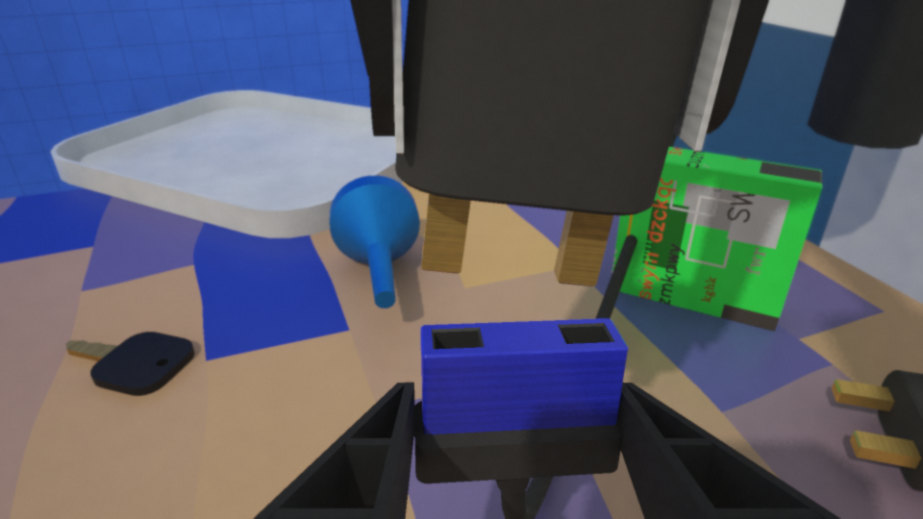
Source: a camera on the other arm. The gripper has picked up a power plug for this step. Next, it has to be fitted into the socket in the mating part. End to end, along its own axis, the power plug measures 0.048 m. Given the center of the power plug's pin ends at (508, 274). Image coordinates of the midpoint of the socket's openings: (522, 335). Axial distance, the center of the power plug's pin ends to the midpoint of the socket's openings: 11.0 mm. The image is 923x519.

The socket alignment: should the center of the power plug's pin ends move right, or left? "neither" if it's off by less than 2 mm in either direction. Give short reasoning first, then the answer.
Tip at (508, 274), socket at (522, 335)
Gap along the axis ≈ 11.0 mm
Pushed straight in, it lands at (505, 331)
Its miss has a component of 17.3 px left
Scale that way ≈ 5.91 px/mm
Offset = 17.3 / 5.91 = 2.9 mm
Answer: Right

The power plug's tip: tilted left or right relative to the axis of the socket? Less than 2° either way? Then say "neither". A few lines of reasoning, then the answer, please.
Tip at (508, 274)
30 mm back along its center line: (541, 86)
If it were straight, that would be at (518, 85)
The difference has a component of 23.2 px right
At about 7.12 px/mm, that's 23.2 / 7.12 = 3.3 mm
Its tail end leans asin(3.3 / 30) = 6° that way, so its tip points left
Answer: Left

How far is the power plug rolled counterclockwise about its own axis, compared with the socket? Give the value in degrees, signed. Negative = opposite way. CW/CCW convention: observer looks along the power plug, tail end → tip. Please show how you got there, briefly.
Across its tip, its midline runs from (421, 266) to (592, 282)
Matched to the socket, that would run from (421, 268) to (591, 280)
So it's rolled about 3° clockwise
Answer: -3

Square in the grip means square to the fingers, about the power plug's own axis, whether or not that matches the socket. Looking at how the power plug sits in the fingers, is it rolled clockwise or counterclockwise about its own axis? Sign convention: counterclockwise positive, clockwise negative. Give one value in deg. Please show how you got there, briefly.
Across its tip, its midline runs from (421, 266) to (592, 282)
Square in the fingers, that would run from (421, 268) to (591, 279)
So it's rolled about 4° clockwise
Answer: -4

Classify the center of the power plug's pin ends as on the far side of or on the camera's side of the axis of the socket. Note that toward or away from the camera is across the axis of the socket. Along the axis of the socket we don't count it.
Far side

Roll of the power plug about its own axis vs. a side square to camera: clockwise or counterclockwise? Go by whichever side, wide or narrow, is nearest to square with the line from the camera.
Counterclockwise
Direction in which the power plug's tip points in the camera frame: [-0.12, 0.90, 0.43]
